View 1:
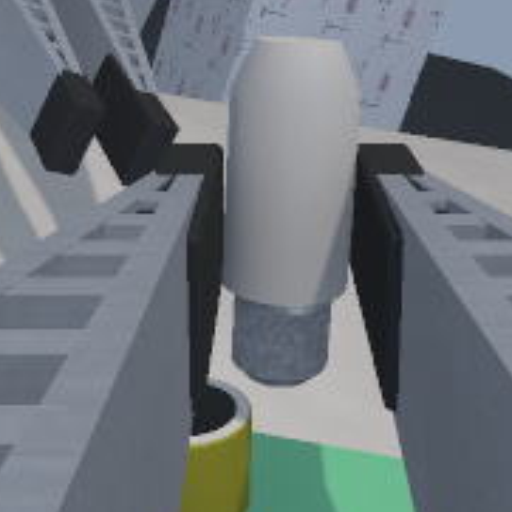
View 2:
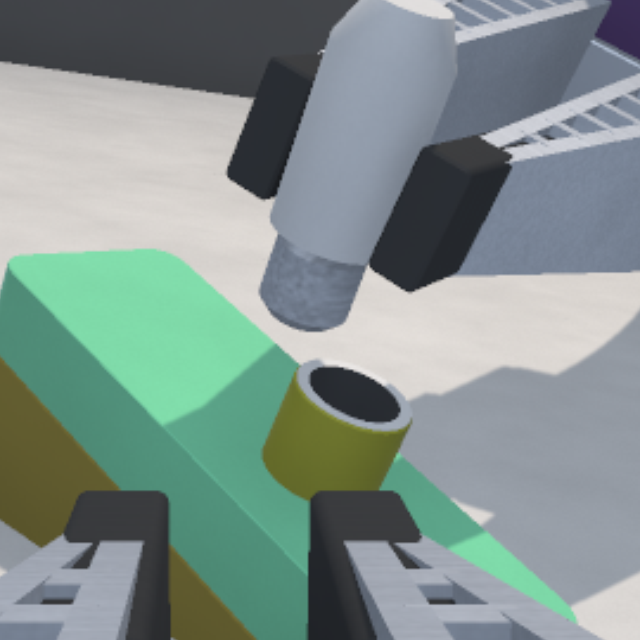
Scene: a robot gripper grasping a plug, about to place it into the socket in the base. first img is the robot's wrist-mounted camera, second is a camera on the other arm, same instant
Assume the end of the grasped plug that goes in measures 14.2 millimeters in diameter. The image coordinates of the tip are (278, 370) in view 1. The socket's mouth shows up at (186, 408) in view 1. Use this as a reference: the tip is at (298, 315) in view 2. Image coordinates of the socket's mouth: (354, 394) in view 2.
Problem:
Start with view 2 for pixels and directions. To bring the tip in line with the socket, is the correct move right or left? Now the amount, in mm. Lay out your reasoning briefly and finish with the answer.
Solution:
Tip at (298, 315), socket at (354, 394)
Gap along the axis ≈ 6.3 mm
Pushed straight in, it lands at (284, 349)
Its miss has a component of 82.0 px left
Scale that way ≈ 6.48 px/mm
Offset = 82.0 / 6.48 = 12.7 mm
Answer: 12.7 mm right
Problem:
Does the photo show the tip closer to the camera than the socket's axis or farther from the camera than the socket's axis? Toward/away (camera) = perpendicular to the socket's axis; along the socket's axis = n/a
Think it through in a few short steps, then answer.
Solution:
View 2: tip at (298, 315), socket at (354, 394)
View 1: tip at (278, 370), socket at (186, 408)
Let g be the gap along the axis, d the offset away from view 2's camera, and s the offset to the right in view 2
s ≈ -12.7 mm
In view 2 it looks 7.5 mm out along the axis: 0.89 g + 0.45 d + 0.02 s = 7.5
In view 1 it looks 4.8 mm out along the axis: 0.86 g - 0.49 d - 0.13 s = 4.8
Solving: g = 6.3 mm, d = 4.7 mm
Answer: farther
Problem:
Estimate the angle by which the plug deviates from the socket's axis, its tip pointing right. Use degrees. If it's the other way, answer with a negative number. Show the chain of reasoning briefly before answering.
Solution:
Tip at (298, 315)
30 mm back along its center line: (364, 133)
If it were straight, that would be at (372, 136)
The difference has a component of 8.2 px left
At about 7.05 px/mm, that's 8.2 / 7.05 = 1.2 mm
Its tail end leans asin(1.2 / 30) = 2° that way, so its tip points right
Answer: 2
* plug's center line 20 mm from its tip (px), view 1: (286, 241)
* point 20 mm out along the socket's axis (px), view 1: (187, 282)
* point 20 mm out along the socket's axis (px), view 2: (405, 281)
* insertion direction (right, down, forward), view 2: [-0.32, 0.79, 0.53]
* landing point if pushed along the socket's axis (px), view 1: (277, 409)
